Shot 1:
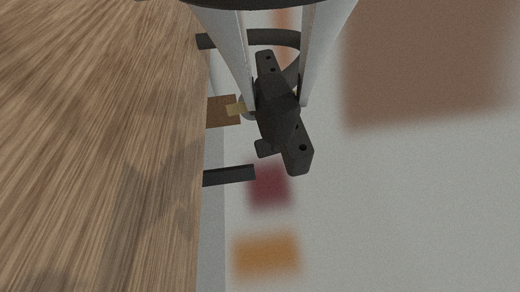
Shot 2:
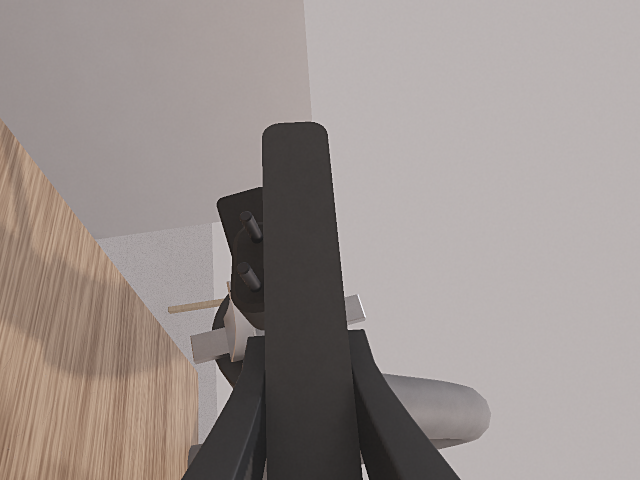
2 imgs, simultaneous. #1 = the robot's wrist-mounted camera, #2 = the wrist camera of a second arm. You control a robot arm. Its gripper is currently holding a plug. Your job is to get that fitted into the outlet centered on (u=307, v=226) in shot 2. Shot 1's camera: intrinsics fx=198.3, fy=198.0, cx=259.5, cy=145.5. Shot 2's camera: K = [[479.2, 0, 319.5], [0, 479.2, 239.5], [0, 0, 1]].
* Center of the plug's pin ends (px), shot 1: (269, 138)
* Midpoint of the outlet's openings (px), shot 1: (298, 136)
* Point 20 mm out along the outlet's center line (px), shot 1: (300, 118)
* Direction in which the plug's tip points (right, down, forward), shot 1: [-0.05, 0.53, 0.85]
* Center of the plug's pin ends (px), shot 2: (244, 241)
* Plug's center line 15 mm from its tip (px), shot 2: (255, 260)
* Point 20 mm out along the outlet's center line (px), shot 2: (308, 255)
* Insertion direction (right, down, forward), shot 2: [0.01, -0.49, -0.87]
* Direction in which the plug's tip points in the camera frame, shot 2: [-0.13, -0.45, -0.88]
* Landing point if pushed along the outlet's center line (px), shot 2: (242, 236)
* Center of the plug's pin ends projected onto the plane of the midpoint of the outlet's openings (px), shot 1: (269, 140)
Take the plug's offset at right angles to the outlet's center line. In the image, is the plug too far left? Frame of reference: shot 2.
Yes
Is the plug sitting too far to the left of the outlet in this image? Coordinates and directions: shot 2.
Yes
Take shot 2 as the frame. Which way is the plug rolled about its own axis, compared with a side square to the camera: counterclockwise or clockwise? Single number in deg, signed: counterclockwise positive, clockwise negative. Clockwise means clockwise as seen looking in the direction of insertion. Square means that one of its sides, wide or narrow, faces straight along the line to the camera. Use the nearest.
29.2
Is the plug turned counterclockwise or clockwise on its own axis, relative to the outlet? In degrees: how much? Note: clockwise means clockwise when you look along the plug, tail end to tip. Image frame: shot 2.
2.5° counterclockwise
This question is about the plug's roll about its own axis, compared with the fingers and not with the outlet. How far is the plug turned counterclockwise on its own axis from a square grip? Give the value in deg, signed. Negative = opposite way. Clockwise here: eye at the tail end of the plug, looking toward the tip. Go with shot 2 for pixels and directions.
13.6
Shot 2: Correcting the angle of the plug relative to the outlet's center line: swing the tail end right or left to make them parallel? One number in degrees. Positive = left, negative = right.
8.0
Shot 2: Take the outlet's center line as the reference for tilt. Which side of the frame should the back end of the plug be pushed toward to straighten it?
Left
